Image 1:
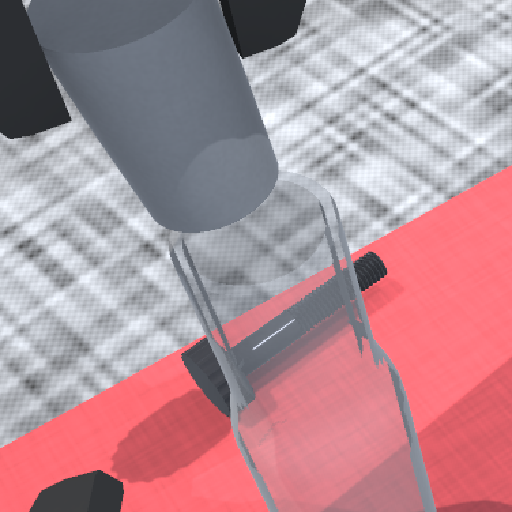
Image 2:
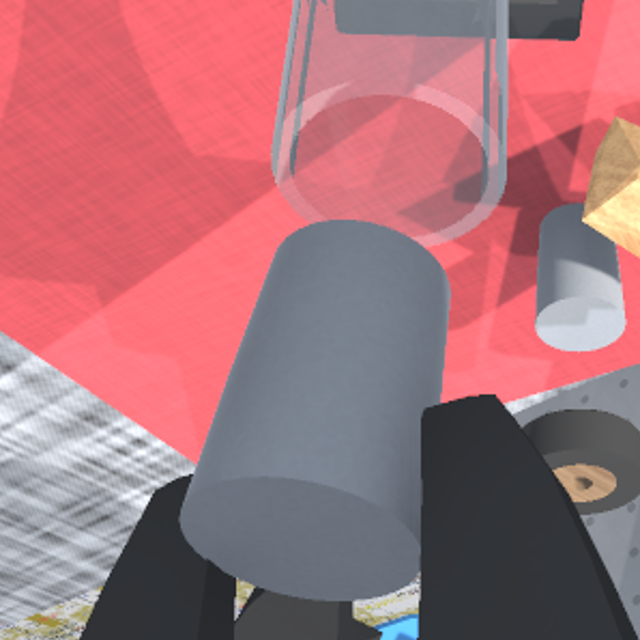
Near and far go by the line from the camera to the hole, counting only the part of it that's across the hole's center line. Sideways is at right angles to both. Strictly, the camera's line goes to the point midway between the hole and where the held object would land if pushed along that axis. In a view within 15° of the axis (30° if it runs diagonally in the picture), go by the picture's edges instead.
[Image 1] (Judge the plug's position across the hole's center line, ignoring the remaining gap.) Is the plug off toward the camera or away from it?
toward
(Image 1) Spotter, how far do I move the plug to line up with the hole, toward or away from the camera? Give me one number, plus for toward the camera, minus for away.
-2.2 mm
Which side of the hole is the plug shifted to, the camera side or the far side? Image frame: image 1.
The camera side, 2.2 mm.
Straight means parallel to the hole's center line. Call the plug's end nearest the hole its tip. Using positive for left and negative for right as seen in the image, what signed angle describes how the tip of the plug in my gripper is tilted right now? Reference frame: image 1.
-5°
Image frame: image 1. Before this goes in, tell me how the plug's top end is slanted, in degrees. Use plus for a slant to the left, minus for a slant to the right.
+5°
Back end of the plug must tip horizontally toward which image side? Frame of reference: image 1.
Right
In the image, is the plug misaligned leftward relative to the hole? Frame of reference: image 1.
Yes
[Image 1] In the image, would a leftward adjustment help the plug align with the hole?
No
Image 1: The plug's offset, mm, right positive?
-3.1 mm
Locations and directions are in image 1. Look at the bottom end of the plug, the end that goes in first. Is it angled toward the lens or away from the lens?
toward
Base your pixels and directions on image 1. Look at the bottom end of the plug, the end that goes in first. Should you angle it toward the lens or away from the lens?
away
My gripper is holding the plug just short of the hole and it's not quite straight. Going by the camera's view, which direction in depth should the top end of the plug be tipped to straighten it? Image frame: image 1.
Toward the camera
